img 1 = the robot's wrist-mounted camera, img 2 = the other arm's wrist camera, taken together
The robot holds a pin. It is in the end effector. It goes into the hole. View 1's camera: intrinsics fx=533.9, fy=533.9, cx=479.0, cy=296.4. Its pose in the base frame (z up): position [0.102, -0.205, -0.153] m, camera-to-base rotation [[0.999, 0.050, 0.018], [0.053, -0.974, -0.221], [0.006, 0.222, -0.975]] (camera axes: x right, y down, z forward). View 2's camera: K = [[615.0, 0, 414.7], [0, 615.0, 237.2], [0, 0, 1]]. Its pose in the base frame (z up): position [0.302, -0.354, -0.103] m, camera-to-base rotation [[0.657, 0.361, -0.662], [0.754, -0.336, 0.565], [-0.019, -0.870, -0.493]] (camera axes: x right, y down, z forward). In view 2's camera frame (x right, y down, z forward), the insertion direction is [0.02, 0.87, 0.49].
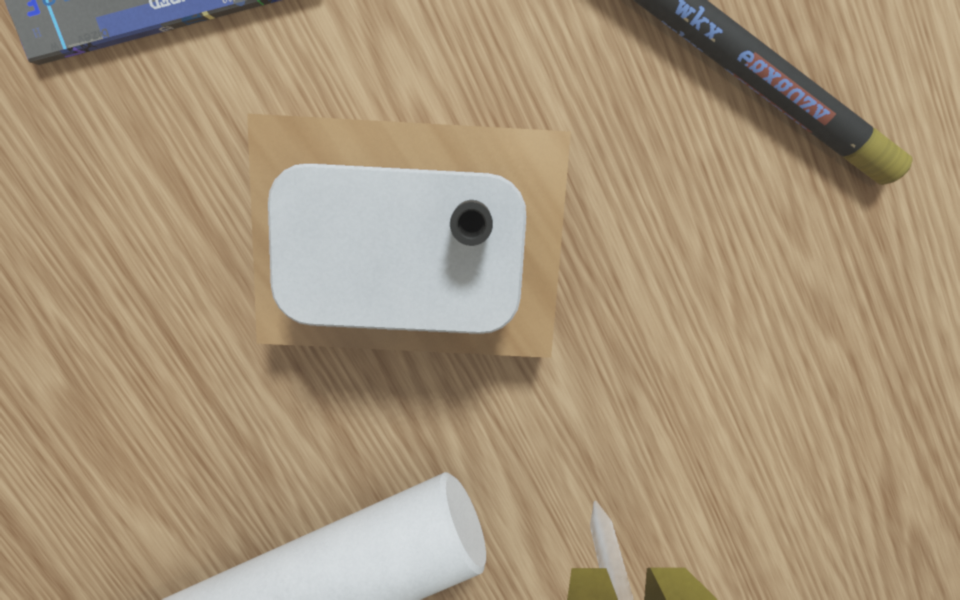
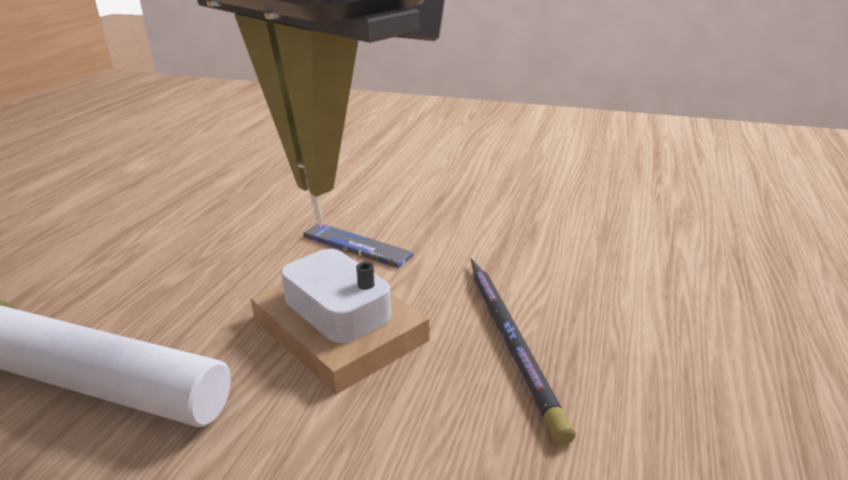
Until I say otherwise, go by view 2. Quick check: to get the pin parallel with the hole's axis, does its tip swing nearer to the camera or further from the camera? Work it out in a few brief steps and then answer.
Tip at [321, 227]
10 mm back along its center line: [315, 205]
If it were straight, that would be at [318, 204]
The difference has a component of 0.3 px nearer to the camera
At about 1.16 px/mm, that's 0.3 / 1.16 = 0.3 mm
Its back end leans asin(0.3 / 10) = 2° that way, so its tip points further from the camera
Answer: Nearer
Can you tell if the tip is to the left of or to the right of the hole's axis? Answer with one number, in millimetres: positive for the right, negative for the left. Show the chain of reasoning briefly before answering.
Tip at [321, 227], hole at [364, 266]
Gap along the axis ≈ 39.7 mm
Pushed straight in, it lands at [330, 311]
Its miss has a component of 38.3 px to the left
Scale that way ≈ 2.28 px/mm
Offset = 38.3 / 2.28 = 16.8 mm
Answer: -16.8
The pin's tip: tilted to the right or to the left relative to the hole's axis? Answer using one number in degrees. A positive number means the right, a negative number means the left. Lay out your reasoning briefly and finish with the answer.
Tip at [321, 227]
10 mm back along its center line: [315, 205]
If it were straight, that would be at [318, 204]
The difference has a component of 2.7 px to the left
At about 2.68 px/mm, that's 2.7 / 2.68 = 1.0 mm
Its back end leans asin(1.0 / 10) = 6° that way, so its tip points to the right
Answer: +6
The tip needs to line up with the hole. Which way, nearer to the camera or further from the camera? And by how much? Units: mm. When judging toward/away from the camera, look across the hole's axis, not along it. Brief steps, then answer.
Tip at [321, 227], hole at [364, 266]
Gap along the axis ≈ 39.7 mm
Pushed straight in, it lands at [330, 311]
Its miss has a component of 41.1 px nearer to the camera
Scale that way ≈ 1.26 px/mm
Offset = 41.1 / 1.26 = 32.6 mm
Answer: Further, 32.6 mm
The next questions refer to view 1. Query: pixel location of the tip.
[595, 502]
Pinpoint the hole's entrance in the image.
[471, 224]
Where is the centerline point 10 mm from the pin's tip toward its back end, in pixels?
[610, 562]
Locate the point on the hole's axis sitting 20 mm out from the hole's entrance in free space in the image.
[470, 235]
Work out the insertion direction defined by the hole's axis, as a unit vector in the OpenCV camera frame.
[-0.01, -0.22, 0.98]
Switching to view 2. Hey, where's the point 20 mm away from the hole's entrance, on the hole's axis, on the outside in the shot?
[362, 228]
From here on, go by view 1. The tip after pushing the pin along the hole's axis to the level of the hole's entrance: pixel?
[552, 385]
